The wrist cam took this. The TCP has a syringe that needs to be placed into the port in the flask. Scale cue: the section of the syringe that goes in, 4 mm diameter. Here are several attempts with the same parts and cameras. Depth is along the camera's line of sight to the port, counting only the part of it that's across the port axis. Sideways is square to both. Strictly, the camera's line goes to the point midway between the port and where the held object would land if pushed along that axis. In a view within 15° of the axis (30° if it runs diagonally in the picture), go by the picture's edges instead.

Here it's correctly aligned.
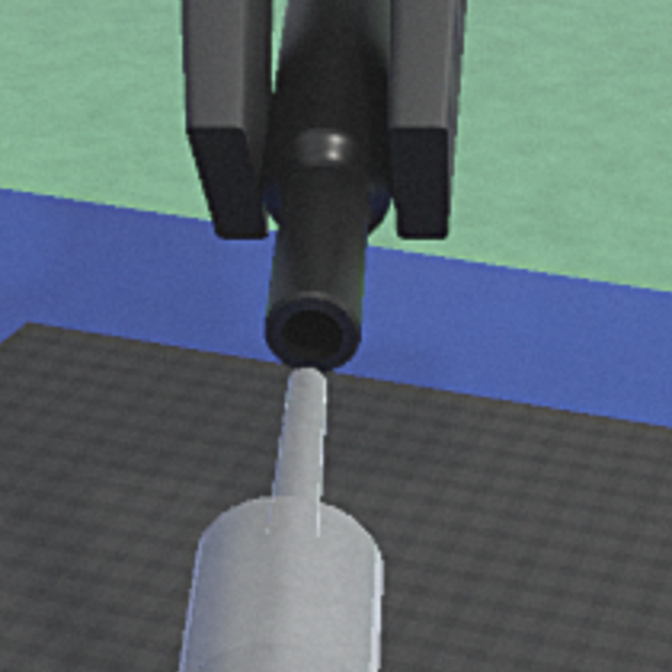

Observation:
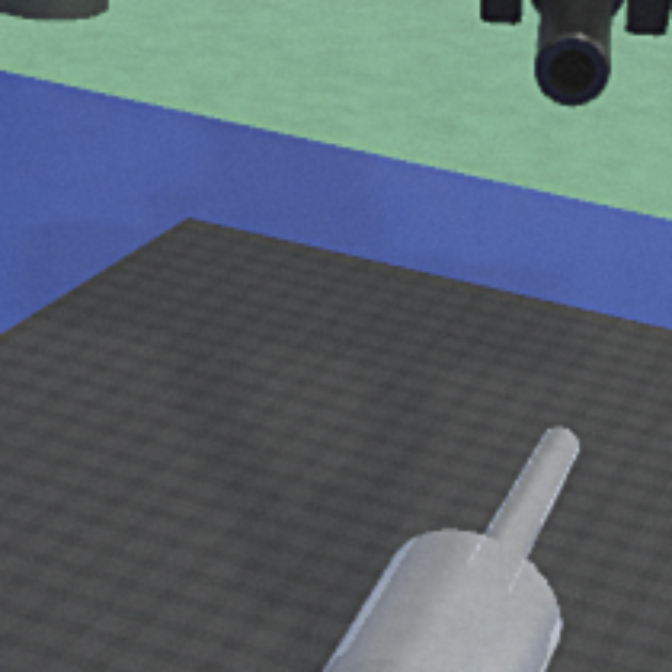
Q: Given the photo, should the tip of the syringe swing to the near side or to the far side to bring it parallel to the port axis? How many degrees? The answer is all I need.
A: near side, 3 degrees

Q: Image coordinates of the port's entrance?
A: [572, 72]

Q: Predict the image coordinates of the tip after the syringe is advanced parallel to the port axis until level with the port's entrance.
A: [581, 75]

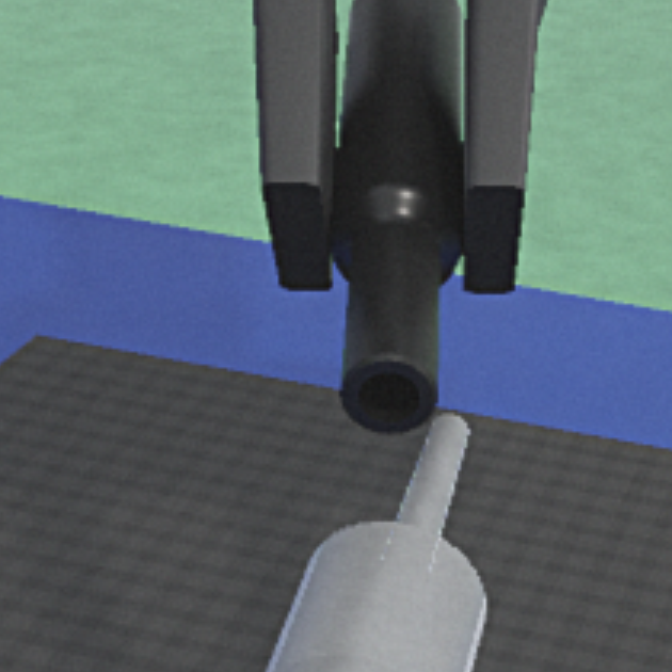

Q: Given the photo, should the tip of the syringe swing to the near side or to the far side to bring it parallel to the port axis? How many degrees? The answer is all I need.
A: near side, 4 degrees

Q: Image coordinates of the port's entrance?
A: [389, 397]

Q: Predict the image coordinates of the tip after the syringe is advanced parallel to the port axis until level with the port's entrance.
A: [450, 410]

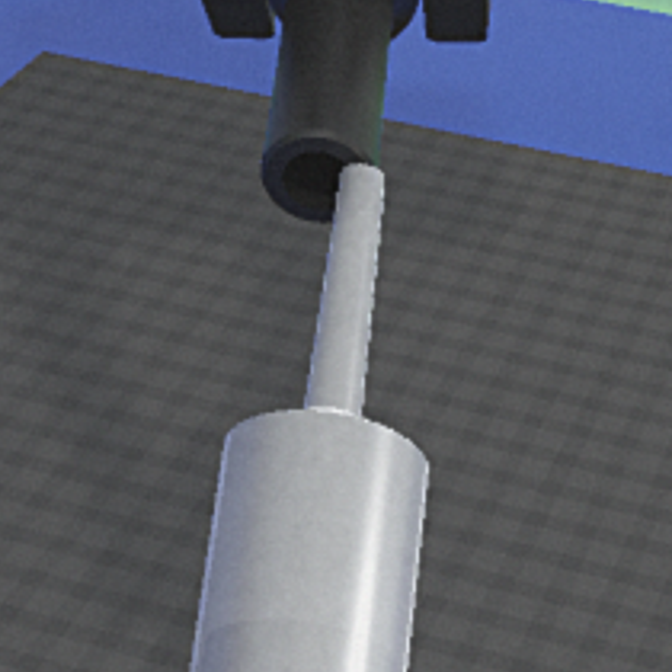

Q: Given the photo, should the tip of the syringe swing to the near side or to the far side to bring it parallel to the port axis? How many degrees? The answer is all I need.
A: far side, 15 degrees

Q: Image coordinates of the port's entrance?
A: [318, 181]

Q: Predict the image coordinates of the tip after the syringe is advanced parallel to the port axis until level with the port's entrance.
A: [363, 172]

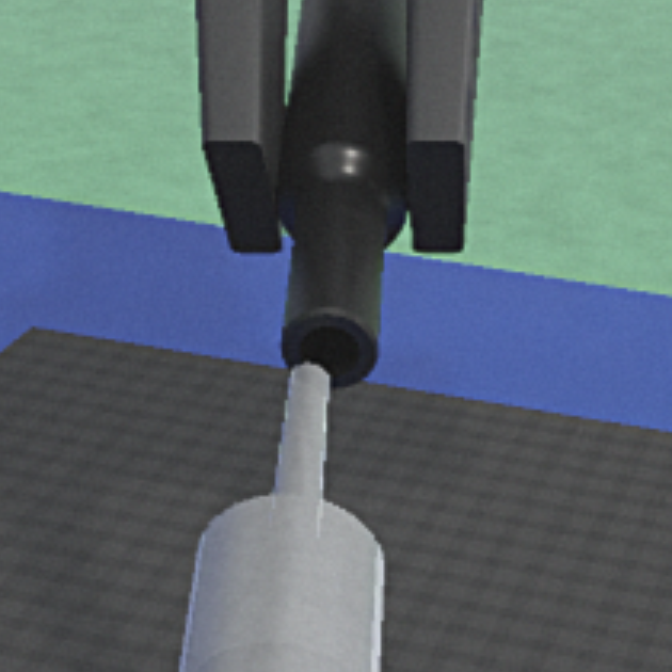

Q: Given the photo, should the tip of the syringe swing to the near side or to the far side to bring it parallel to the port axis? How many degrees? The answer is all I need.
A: 0 degrees

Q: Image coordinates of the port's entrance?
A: [329, 352]

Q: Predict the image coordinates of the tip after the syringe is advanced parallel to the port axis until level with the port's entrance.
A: [312, 343]

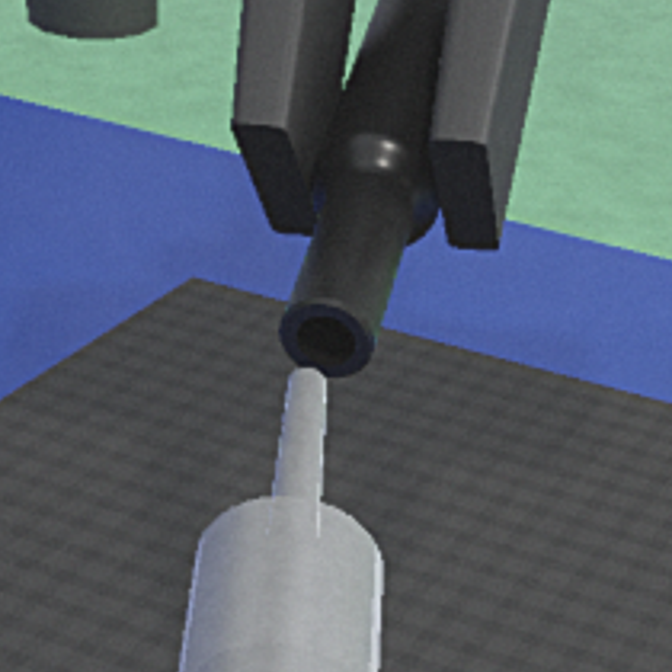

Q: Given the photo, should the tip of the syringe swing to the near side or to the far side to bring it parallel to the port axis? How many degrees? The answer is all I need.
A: near side, 4 degrees

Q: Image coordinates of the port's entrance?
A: [325, 341]

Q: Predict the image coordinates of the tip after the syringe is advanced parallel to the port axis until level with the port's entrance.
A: [325, 330]

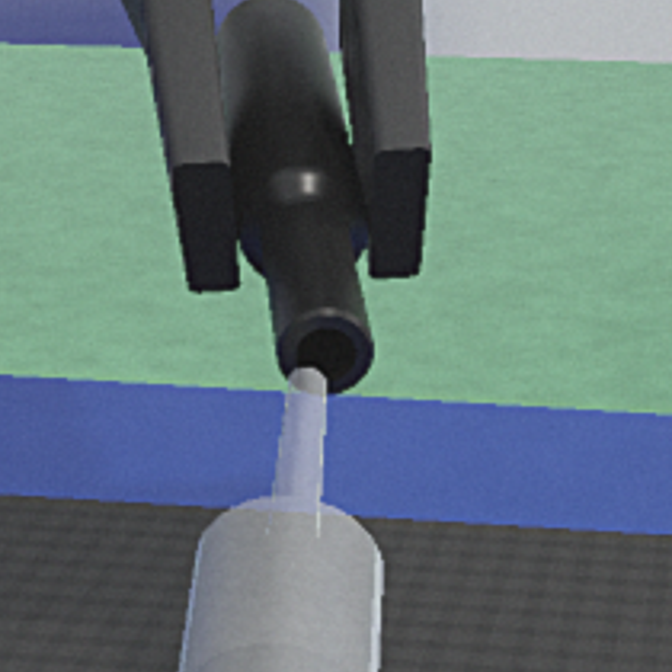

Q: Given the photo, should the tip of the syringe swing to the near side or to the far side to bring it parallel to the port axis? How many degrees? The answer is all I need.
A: far side, 5 degrees

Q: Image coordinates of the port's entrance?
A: [325, 355]

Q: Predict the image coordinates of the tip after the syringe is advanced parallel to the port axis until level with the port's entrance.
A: [303, 357]

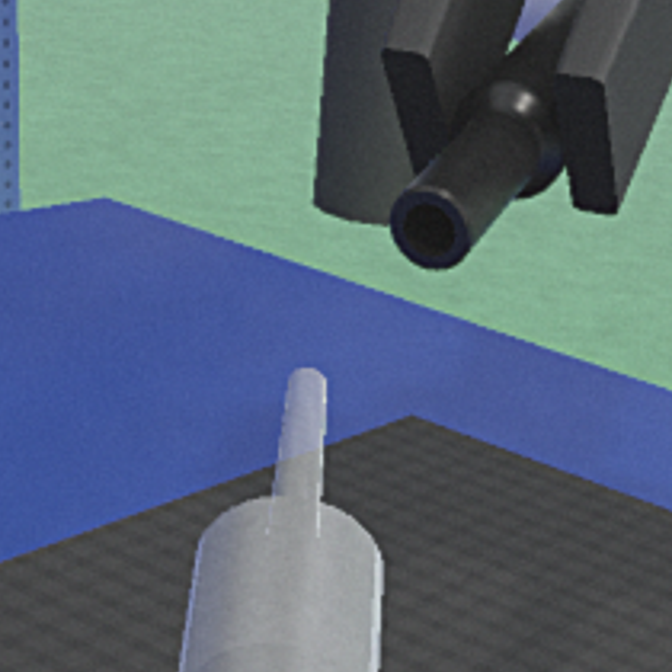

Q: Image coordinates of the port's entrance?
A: [429, 230]

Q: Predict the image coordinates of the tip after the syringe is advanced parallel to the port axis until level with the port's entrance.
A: [425, 249]
